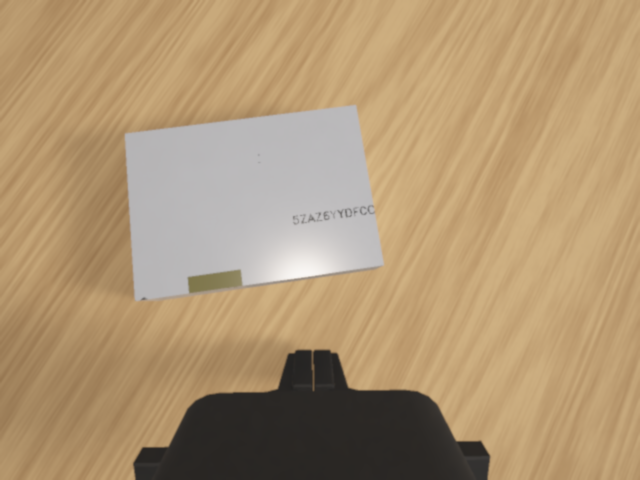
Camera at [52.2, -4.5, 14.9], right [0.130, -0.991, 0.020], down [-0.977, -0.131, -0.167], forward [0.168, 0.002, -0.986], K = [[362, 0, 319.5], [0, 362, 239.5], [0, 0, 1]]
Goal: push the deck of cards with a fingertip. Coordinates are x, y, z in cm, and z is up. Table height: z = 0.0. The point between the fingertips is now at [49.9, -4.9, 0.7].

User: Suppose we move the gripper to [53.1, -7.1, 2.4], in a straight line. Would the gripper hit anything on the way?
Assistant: No

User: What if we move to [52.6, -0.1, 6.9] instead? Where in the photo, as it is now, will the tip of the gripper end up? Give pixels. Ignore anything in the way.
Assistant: [116, 257]
